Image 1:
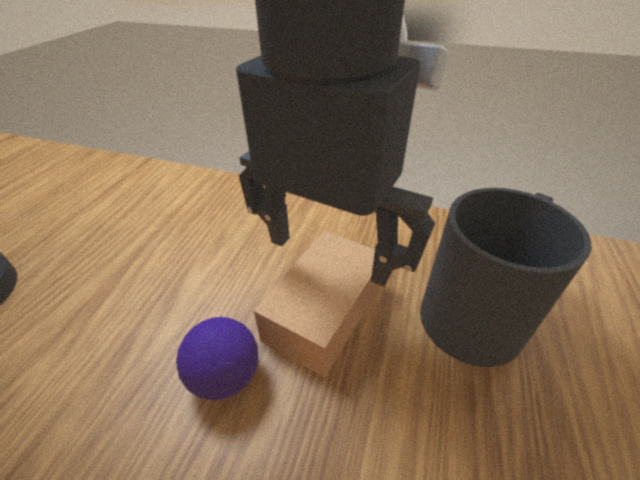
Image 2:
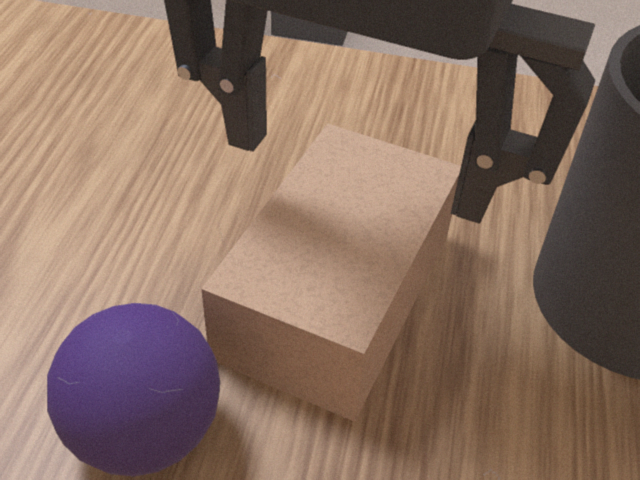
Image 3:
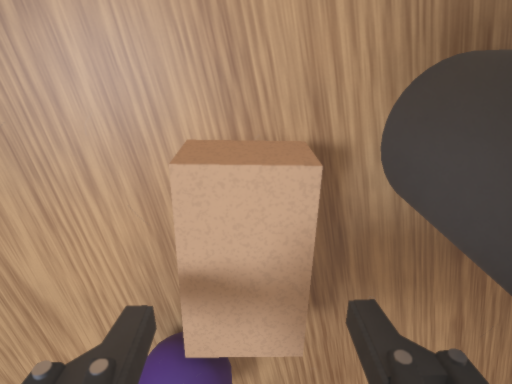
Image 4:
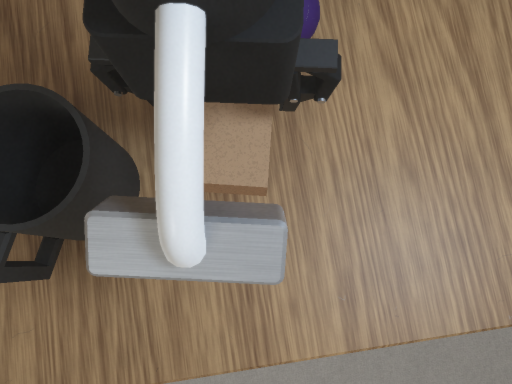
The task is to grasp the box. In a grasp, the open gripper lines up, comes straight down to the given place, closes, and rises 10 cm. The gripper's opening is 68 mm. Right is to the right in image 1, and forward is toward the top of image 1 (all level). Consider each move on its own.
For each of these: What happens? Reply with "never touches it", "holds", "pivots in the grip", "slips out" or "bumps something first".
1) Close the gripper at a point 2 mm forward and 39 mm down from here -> holds
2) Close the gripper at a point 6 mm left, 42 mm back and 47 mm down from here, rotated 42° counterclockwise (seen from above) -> bumps something first
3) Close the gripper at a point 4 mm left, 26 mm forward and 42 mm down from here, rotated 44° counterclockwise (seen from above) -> bumps something first
